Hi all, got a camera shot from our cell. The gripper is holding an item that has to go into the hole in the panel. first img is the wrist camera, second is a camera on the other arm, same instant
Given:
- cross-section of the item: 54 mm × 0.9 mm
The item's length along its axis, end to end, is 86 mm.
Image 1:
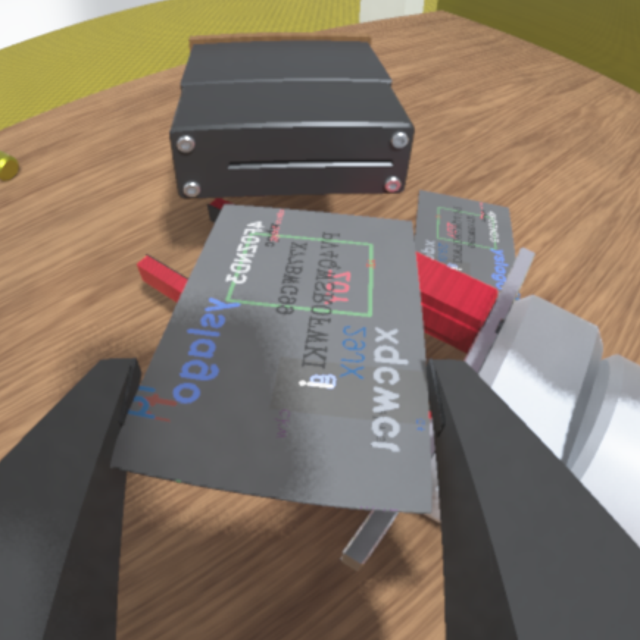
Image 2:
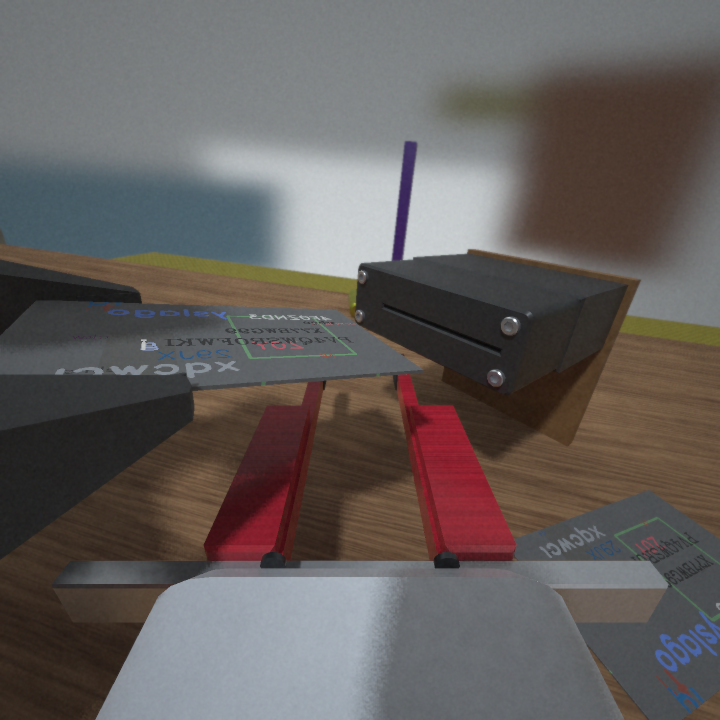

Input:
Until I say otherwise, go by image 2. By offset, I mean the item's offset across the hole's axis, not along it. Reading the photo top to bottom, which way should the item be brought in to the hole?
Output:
Toward the bottom
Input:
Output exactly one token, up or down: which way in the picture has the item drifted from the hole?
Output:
up
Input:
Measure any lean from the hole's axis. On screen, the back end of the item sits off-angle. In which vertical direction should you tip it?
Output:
Down
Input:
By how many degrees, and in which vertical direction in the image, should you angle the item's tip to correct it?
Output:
11° up
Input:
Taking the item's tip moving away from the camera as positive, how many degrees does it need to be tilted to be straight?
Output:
7°
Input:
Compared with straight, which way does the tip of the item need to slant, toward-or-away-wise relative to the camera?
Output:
Away from the camera
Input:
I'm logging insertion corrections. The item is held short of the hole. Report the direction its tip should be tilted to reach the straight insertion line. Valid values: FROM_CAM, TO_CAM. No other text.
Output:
FROM_CAM
